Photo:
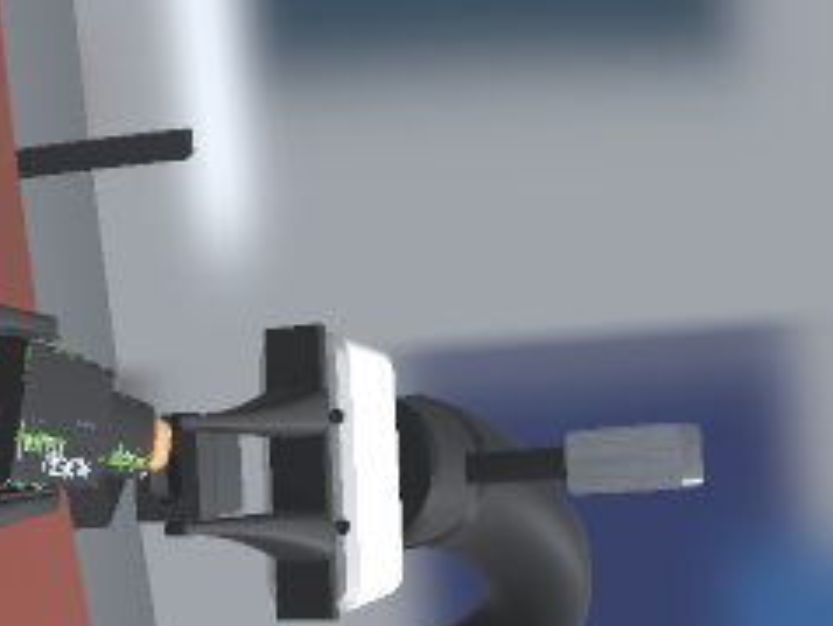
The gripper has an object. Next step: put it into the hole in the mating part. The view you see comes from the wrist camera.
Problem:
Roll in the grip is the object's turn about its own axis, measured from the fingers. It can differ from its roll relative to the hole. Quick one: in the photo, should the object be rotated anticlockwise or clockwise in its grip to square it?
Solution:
It should be rotated anticlockwise in its grip.

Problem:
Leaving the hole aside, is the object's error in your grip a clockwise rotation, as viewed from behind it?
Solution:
Yes

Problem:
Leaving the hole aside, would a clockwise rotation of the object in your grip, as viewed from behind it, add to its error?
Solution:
Yes

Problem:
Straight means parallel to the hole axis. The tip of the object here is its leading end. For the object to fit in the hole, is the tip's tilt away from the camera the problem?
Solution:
Yes

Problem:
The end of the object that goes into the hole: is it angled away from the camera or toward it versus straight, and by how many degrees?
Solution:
Away from the camera, 7°

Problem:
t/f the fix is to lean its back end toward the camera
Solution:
false

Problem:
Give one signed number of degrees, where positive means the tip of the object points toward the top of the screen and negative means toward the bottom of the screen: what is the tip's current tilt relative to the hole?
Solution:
-3

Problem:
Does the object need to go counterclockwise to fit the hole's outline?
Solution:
Yes

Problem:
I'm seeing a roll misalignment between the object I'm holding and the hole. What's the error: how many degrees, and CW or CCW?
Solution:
11° CW

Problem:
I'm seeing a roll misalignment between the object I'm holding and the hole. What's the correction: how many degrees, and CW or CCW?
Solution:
11° CCW

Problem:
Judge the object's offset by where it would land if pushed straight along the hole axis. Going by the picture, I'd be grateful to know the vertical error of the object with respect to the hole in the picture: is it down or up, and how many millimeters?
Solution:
Up, 7.3 mm

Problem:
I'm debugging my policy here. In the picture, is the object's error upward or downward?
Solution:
Upward

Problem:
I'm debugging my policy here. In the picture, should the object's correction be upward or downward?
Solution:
Downward

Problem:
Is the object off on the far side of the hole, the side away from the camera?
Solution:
Yes

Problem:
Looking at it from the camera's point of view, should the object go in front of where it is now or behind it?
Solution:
front
